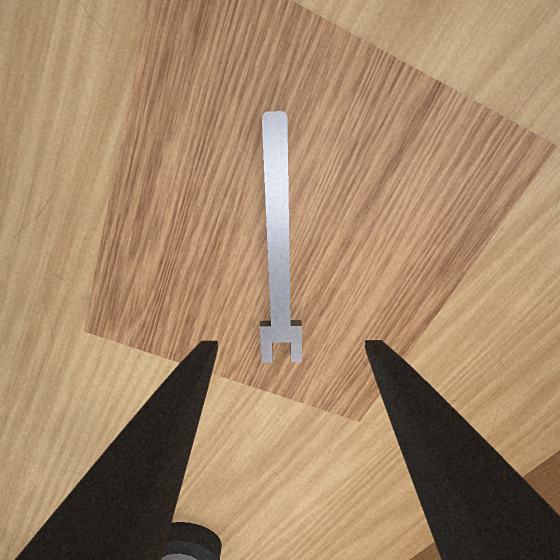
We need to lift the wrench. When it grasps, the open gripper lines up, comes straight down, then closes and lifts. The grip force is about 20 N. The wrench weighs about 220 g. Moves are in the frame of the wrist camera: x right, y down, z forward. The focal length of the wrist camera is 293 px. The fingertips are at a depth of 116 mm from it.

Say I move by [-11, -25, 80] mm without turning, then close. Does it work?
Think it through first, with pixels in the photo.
Open fingertips: [227, 280] and [314, 280]
Their height above the table: 27 mm
Way in: clear.
Between the pads: nothing. They close 18 mm short of it.
Answer: No

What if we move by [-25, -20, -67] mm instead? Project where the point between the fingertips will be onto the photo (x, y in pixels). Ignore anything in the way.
[158, 308]

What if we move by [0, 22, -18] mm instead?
[293, 421]

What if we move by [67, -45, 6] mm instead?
[451, 231]

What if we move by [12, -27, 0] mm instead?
[321, 276]
